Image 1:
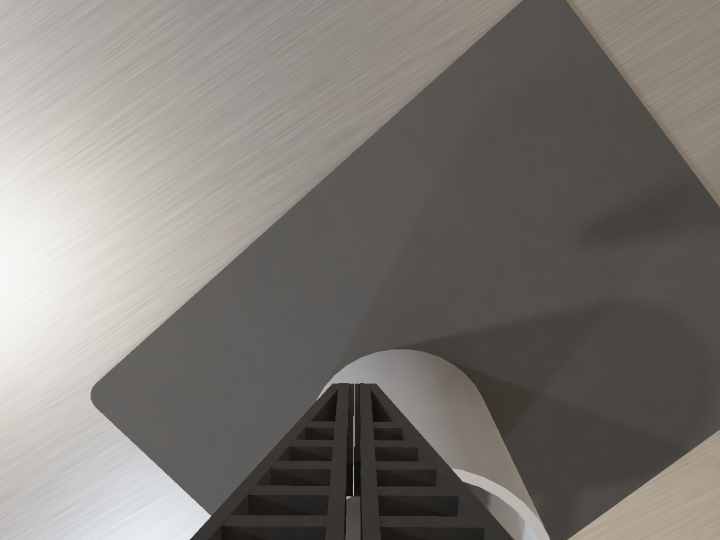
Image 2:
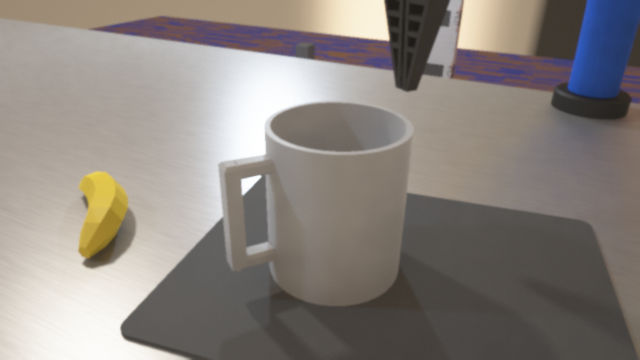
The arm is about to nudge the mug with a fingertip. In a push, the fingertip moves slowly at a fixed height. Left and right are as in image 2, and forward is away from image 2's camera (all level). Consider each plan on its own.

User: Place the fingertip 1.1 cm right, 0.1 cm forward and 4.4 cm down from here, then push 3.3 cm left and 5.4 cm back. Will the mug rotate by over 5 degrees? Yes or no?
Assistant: Yes

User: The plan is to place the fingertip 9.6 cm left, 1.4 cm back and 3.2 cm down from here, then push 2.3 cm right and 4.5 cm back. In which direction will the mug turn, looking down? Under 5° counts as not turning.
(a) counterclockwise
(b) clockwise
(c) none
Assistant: a

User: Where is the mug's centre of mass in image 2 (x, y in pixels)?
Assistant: (327, 210)
